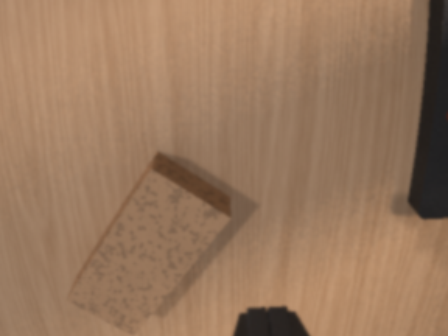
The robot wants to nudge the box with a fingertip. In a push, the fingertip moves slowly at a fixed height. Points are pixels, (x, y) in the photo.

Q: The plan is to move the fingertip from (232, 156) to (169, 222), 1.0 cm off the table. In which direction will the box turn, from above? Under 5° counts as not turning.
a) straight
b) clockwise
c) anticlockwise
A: a
